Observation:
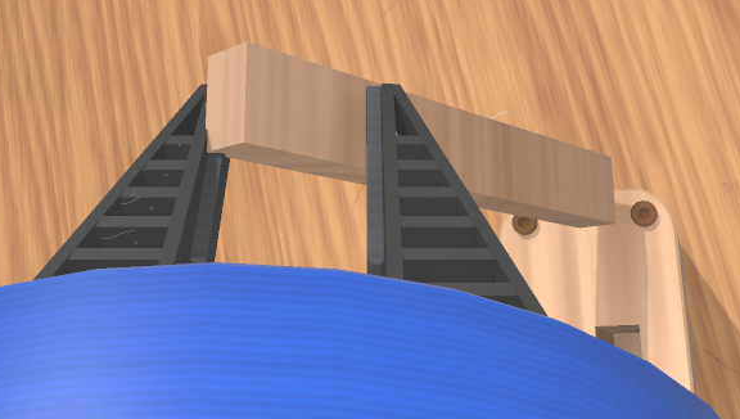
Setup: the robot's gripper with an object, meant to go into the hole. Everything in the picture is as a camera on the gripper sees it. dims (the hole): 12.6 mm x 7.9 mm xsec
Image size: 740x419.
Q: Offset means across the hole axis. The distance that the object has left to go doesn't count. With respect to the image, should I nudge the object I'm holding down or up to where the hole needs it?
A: down

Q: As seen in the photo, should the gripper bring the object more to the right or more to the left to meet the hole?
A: It should bring it more to the right.

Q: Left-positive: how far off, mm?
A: 1.6 mm

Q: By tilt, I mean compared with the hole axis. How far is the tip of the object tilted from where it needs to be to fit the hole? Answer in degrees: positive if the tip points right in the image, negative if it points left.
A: +24°

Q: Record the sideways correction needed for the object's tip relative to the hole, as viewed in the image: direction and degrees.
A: Left, 24°

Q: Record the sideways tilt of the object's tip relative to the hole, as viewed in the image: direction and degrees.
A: Right, 24°
